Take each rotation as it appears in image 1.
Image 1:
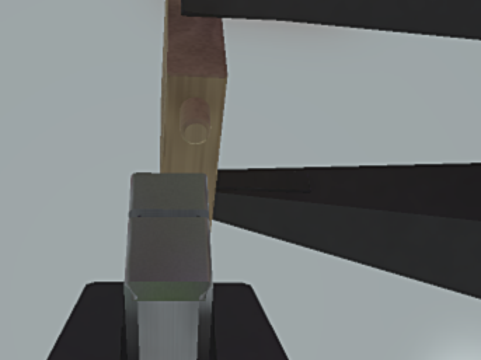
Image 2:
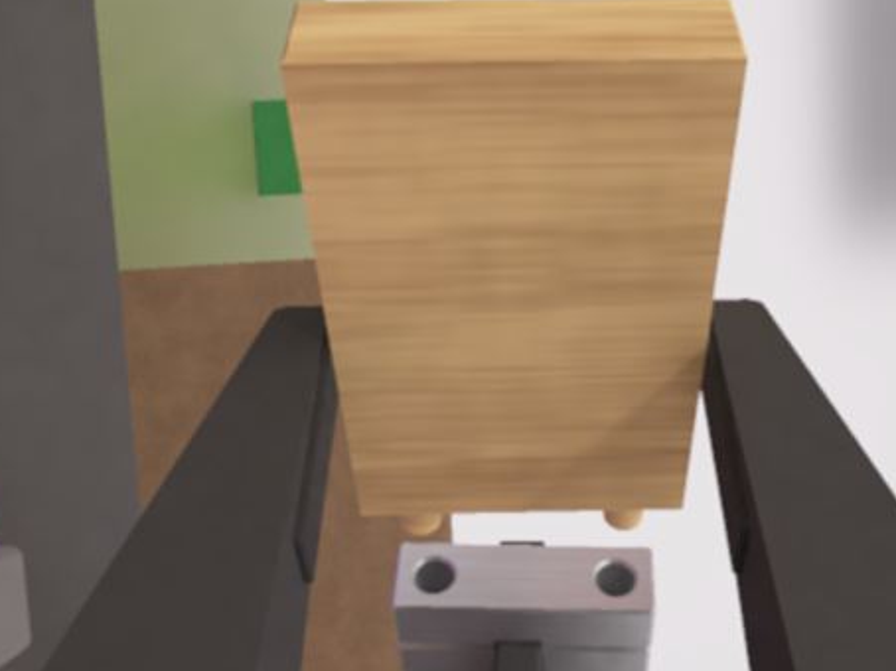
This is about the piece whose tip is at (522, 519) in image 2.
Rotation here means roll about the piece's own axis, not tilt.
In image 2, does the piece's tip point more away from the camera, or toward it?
Away
